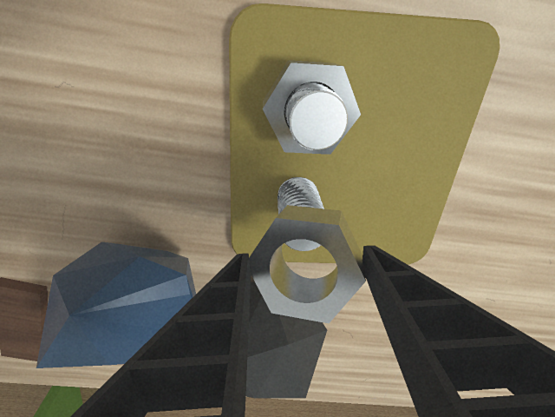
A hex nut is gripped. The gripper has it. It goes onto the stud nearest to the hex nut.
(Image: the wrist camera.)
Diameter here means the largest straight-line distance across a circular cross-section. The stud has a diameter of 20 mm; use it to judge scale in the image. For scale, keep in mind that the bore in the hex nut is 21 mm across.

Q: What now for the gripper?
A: Tilt the hex nut's tail end 12° to the right and 17° further from the camera, pivoting on its leading end. Then guide it straight on.
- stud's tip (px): (305, 232)
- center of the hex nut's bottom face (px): (310, 251)
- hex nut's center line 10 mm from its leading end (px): (306, 262)
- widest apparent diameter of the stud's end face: 46 px
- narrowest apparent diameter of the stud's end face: 39 px
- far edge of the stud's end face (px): (309, 250)
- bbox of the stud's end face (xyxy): [282, 211, 328, 250]
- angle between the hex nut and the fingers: 21°
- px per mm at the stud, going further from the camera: 2.1
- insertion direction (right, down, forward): [-0.04, -0.47, 0.88]
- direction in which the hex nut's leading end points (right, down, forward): [0.24, -0.24, 0.94]
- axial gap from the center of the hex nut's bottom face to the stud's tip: 12.7 mm
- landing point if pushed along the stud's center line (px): (306, 231)
